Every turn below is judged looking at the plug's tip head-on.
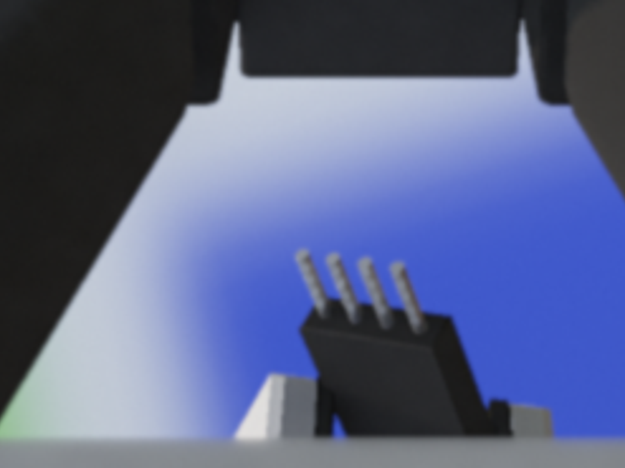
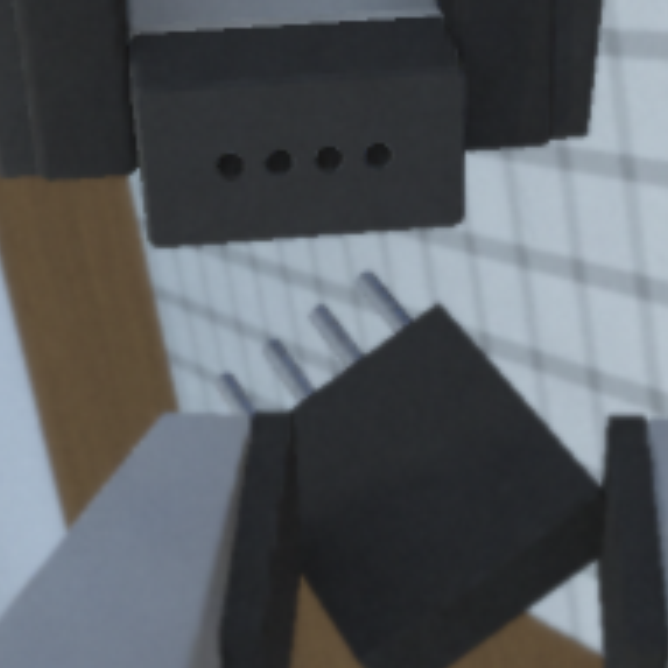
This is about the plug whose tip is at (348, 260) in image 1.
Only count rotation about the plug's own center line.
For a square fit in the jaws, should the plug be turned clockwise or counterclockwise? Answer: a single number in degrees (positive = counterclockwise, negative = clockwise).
+26.4
